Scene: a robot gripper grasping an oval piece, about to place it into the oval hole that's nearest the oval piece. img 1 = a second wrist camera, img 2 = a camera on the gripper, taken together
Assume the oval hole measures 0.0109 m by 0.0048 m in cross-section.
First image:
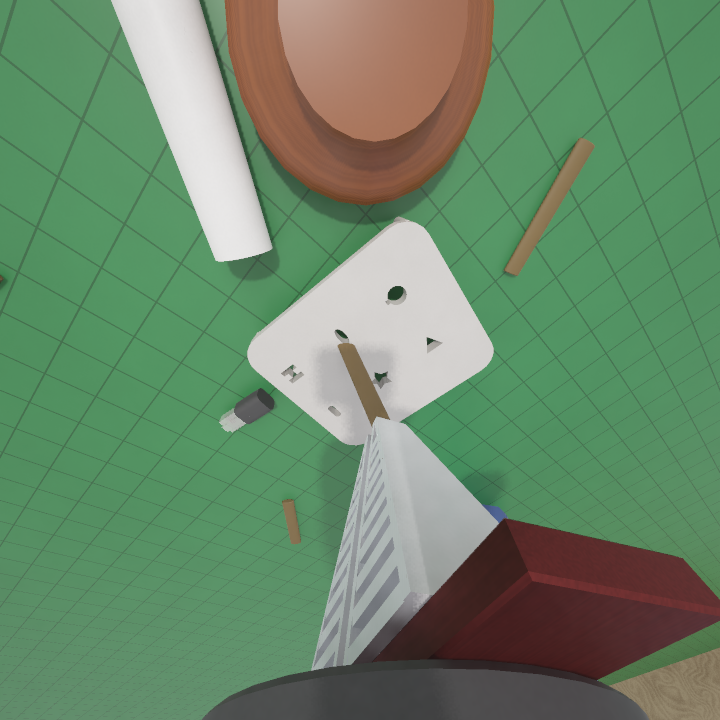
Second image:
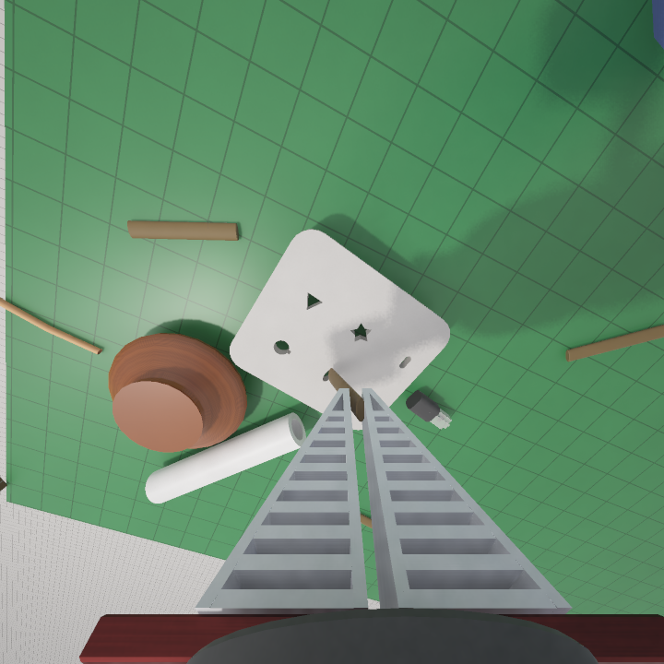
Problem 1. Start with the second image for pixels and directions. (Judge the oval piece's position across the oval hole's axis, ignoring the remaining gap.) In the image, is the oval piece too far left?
No
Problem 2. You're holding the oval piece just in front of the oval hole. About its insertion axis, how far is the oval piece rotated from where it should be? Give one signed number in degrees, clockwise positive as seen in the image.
-34°
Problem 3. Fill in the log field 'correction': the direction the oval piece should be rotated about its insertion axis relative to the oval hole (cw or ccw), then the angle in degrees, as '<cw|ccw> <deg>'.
cw 34
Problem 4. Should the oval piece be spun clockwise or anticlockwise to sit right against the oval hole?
clockwise
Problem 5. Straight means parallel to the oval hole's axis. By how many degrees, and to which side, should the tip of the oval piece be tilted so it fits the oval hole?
10° to the right
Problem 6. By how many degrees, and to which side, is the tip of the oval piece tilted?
10° to the left
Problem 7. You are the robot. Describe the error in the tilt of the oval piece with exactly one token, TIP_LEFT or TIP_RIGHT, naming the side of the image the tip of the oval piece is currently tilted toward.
TIP_LEFT
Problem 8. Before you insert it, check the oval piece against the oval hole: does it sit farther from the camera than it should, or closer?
Closer
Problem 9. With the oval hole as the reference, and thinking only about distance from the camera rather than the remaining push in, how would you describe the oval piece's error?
Closer to the camera than the target
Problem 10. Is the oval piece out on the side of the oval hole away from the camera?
No
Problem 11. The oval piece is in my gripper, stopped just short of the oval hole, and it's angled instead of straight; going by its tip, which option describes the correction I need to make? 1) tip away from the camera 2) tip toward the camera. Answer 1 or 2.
2
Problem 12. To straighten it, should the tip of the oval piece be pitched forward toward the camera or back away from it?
The tip should be pitched forward toward the camera.
